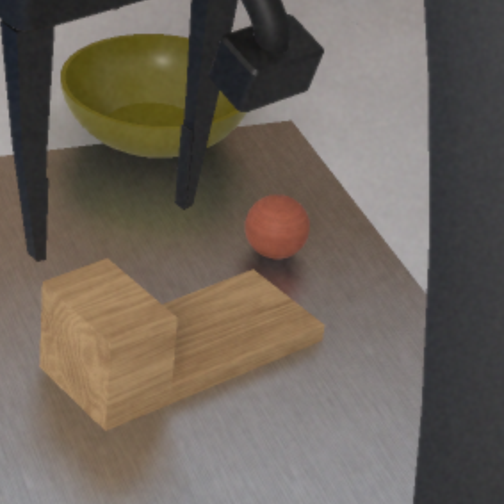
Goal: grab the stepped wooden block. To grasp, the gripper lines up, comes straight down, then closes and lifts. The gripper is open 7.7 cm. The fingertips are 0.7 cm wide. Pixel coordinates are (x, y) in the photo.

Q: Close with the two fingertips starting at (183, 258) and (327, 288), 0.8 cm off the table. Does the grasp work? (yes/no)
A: no
